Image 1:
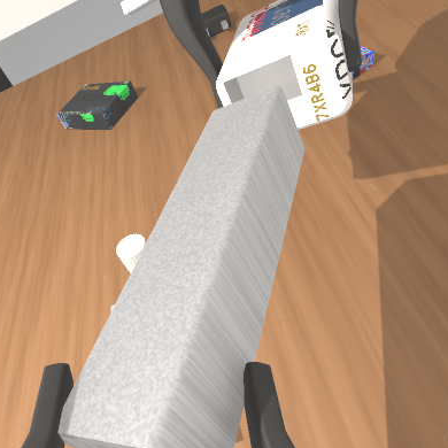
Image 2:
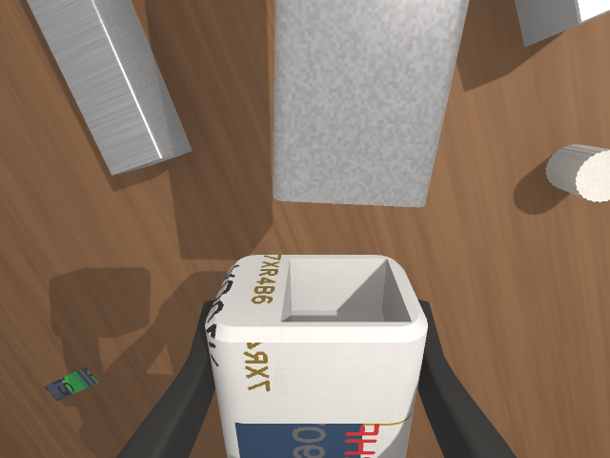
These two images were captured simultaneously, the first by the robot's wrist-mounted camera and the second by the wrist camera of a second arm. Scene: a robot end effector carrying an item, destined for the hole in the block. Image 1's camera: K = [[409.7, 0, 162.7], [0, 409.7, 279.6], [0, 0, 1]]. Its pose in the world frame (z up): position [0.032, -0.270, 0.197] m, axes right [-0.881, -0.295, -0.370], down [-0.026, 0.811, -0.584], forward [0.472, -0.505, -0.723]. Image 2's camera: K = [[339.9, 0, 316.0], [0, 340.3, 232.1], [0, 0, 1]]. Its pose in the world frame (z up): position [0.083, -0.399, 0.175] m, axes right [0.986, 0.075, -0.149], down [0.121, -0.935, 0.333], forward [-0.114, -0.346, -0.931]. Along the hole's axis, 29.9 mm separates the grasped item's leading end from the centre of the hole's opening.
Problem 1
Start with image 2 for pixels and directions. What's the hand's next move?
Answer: Swing the item's back end 3.8 deg left, pivoting on its leading end. Turn it 2.5 deg clockwise, as seen from its back end. Move the item 0.7 mm right and 2.3 mm to the far side. Then slide it straight in.
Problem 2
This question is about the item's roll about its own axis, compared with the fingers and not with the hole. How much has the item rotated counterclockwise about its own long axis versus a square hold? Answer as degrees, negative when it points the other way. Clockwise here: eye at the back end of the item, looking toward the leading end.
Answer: +33.1
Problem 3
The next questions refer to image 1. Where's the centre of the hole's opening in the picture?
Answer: (266, 100)
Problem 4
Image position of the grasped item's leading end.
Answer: (257, 131)
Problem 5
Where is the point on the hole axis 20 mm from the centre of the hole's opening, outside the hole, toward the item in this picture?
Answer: (260, 124)
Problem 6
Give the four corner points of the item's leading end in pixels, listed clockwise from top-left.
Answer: (209, 112), (280, 83), (306, 151), (239, 171)
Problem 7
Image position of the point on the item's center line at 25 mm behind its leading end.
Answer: (244, 168)
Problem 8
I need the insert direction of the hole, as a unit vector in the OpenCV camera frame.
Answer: [0.27, -0.76, 0.59]
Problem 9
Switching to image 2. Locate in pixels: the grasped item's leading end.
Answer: (342, 180)
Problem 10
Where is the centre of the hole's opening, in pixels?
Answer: (341, 285)
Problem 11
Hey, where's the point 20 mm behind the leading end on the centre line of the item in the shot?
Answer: (352, 86)
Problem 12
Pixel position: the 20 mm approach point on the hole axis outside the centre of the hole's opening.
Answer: (344, 217)
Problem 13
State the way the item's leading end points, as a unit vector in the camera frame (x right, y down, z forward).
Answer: [-0.06, 0.90, 0.43]
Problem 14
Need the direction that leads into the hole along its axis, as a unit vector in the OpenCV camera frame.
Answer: [0.00, 0.91, 0.41]
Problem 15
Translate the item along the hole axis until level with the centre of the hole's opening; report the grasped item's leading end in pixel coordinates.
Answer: (339, 290)
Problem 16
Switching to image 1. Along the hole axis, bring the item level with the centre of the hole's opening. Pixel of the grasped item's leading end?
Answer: (266, 95)
